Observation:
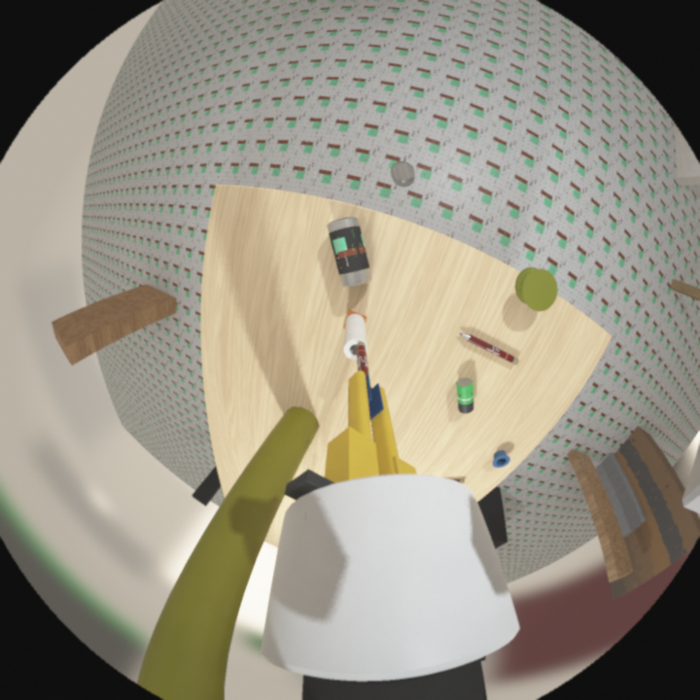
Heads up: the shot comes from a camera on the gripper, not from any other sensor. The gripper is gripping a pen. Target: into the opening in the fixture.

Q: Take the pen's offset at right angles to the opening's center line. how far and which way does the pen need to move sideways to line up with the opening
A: 5.9 mm left
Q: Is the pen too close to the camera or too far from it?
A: Too close
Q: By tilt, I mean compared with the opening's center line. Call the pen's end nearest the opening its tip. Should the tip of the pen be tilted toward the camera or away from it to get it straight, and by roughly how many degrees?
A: Toward the camera, 6°
